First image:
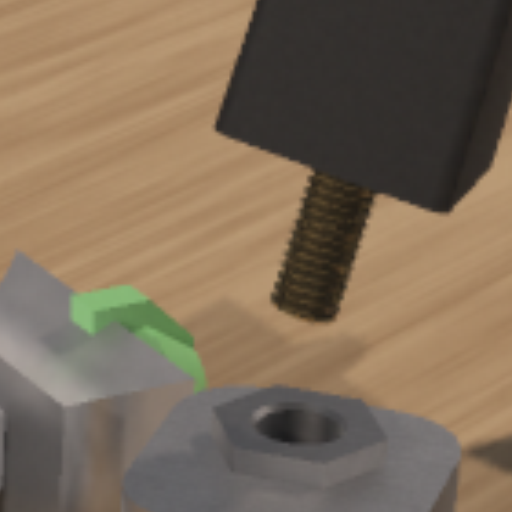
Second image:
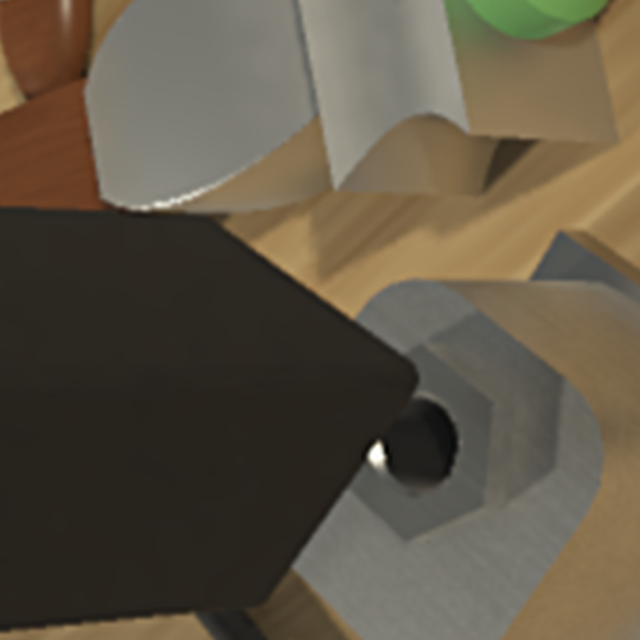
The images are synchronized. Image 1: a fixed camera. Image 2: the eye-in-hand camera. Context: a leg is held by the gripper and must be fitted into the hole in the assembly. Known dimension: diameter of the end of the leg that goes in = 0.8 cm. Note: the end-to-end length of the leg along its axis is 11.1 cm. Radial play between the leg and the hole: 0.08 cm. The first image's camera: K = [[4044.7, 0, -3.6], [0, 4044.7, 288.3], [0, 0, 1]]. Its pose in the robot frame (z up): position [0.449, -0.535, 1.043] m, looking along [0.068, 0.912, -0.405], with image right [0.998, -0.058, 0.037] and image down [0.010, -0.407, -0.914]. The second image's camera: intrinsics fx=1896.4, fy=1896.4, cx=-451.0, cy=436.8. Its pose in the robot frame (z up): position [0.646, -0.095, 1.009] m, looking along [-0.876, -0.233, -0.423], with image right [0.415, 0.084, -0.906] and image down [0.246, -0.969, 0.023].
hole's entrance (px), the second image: [413, 443]
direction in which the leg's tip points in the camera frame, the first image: [-0.27, 0.91, 0.32]
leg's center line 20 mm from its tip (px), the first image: [356, 144]

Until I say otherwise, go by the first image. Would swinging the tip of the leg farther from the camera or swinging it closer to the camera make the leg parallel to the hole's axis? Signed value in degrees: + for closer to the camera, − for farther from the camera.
-6

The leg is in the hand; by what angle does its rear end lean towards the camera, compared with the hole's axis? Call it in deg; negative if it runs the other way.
-6
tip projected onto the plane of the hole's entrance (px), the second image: [421, 404]
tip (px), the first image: [302, 310]
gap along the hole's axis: 11.9 mm

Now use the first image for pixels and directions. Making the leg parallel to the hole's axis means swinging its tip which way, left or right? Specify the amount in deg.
13 degrees right

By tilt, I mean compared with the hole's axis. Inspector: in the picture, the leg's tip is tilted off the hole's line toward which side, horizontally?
Left
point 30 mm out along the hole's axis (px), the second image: [187, 451]
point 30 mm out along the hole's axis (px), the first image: [318, 173]
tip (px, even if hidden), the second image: [335, 406]
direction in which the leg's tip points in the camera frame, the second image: [0.78, -0.02, 0.63]
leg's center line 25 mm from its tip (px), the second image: [192, 410]
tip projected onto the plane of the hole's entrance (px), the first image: [295, 407]
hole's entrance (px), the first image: [299, 423]

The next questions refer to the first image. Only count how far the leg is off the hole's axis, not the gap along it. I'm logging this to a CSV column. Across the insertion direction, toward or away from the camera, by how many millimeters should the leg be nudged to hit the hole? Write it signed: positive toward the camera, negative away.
4.1
